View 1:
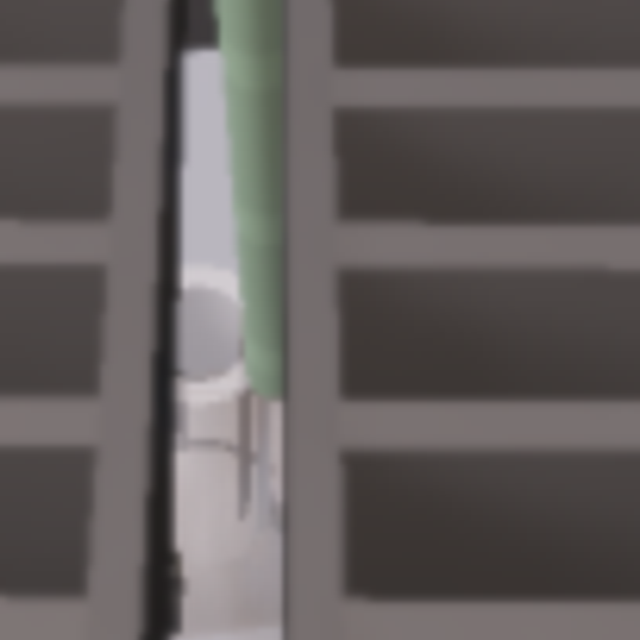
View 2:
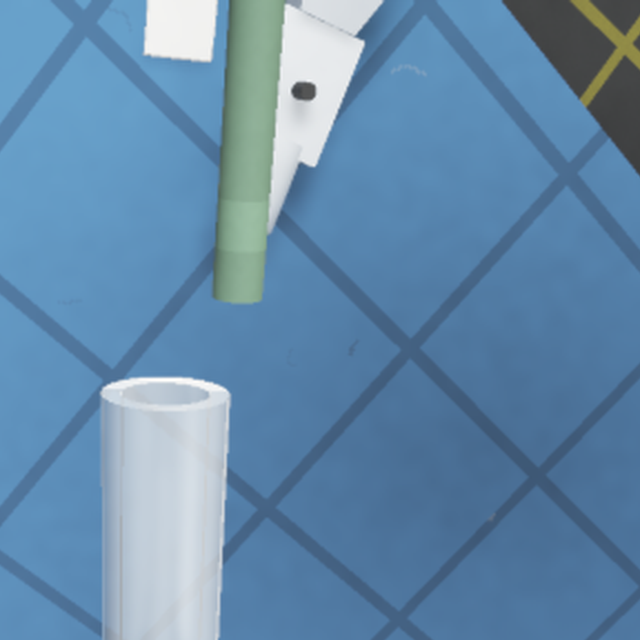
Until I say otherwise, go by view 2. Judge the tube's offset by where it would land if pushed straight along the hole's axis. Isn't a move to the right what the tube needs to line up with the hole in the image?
No
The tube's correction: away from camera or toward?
Toward the camera.
